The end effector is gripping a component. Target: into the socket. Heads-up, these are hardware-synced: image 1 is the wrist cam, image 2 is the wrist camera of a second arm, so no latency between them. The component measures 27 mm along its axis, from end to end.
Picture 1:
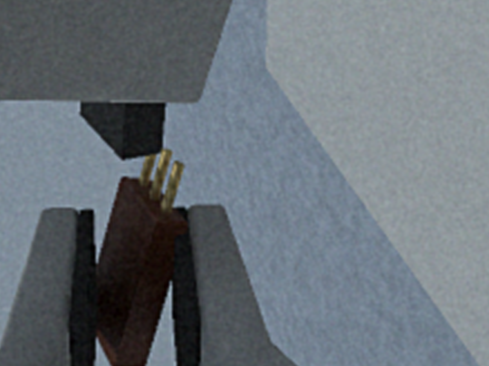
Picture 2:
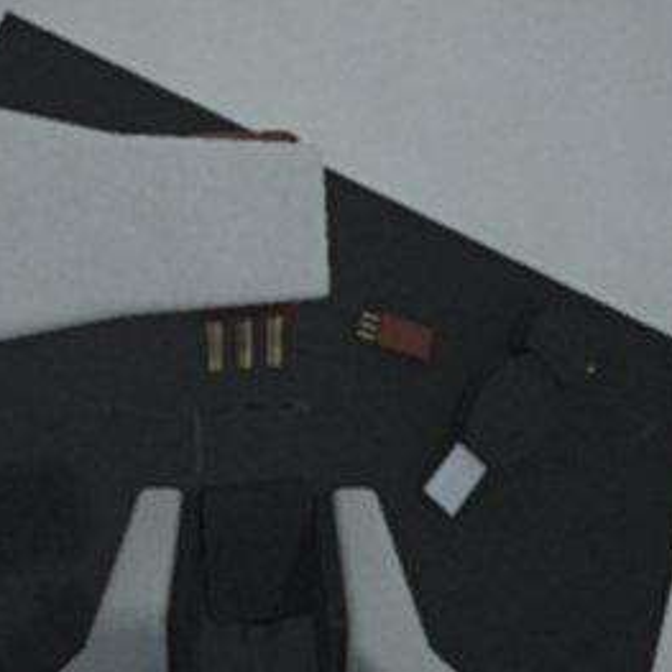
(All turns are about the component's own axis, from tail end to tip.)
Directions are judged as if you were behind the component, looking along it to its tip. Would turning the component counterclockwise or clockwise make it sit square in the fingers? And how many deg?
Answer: Counterclockwise, 22°

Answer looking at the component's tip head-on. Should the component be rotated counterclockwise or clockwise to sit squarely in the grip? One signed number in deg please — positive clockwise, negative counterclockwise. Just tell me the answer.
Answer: 22

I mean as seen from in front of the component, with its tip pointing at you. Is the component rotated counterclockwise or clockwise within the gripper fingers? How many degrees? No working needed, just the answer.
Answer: Counterclockwise, 22°
